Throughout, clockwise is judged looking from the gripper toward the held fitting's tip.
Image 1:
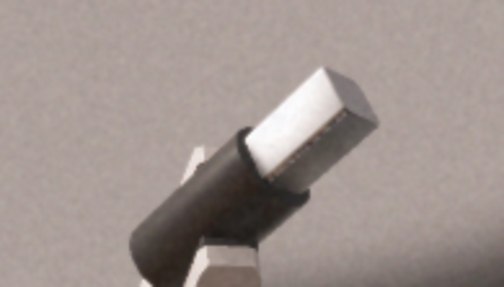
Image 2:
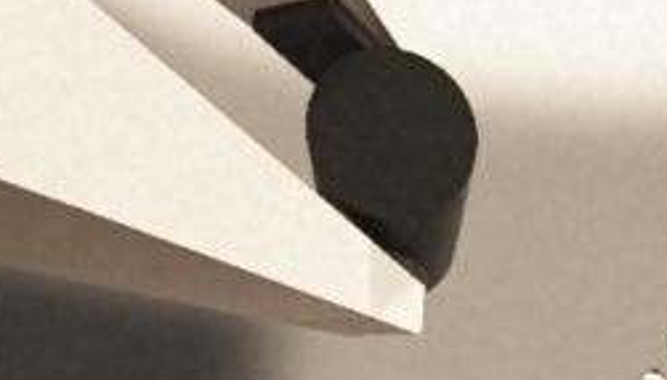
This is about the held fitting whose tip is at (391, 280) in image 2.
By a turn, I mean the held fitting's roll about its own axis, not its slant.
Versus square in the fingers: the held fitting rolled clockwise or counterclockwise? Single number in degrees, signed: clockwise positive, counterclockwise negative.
20.0
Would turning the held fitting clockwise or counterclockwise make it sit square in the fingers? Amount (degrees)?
Counterclockwise, 20.0 degrees
